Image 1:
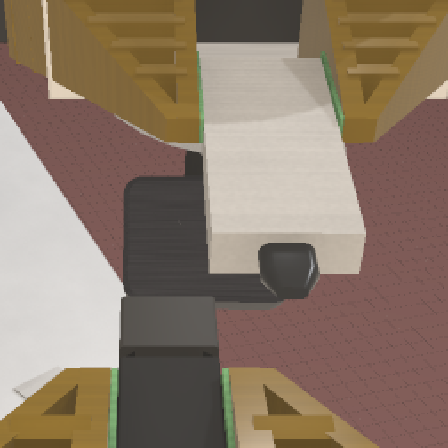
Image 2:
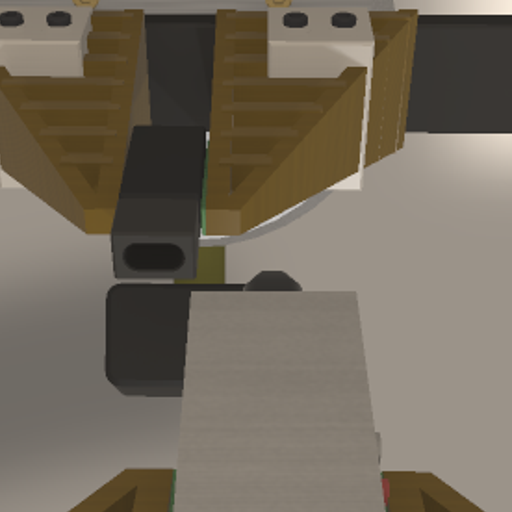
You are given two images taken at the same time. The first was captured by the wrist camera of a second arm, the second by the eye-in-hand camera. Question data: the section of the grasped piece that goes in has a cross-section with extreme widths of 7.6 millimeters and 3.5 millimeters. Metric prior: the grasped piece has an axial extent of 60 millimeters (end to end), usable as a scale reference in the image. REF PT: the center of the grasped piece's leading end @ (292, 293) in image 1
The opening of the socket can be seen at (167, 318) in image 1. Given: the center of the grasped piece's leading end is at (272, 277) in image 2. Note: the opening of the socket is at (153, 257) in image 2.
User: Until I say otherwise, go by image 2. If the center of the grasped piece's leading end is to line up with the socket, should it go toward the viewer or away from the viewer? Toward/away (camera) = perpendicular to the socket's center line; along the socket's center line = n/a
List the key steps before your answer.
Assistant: Tip at (272, 277), socket at (153, 257)
Gap along the axis ≈ 5.4 mm
Pushed straight in, it lands at (272, 255)
Its miss has a component of 11.2 px toward the viewer
Scale that way ≈ 6.71 px/mm
Offset = 11.2 / 6.71 = 1.7 mm
Final answer: Away
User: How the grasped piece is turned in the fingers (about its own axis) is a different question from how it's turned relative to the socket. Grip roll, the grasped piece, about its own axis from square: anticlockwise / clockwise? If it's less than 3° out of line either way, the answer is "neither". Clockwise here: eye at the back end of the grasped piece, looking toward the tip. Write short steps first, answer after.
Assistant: Across its tip, its midline runs from (256, 277) to (287, 277)
Square in the fingers, that would run from (256, 277) to (287, 277)
So it's rolled about 0°
Final answer: neither
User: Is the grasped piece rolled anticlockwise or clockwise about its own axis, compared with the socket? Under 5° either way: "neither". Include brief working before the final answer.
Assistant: Across its tip, its midline runs from (256, 277) to (287, 277)
Matched to the socket, that would run from (256, 277) to (287, 277)
So it's rolled about 0°
Final answer: neither
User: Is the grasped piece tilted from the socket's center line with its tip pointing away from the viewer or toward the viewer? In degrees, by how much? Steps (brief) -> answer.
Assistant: If it were straight, the grasped piece would be seen about 31° from end-on
It's seen about 31° from end-on
Its back end leans 31 - 31 = 0°
Final answer: 0°
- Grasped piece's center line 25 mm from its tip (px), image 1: (275, 186)
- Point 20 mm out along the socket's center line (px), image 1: (165, 225)
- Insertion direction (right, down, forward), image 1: [0.00, 0.70, -0.71]
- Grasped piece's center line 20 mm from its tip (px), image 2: (274, 369)
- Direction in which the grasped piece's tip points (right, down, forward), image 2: [0.01, -0.69, 0.73]
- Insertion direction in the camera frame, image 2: [0.02, -0.69, 0.73]
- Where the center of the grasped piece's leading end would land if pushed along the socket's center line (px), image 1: (297, 320)
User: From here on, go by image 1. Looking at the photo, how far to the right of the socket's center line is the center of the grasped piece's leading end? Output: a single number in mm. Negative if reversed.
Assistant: 15.5
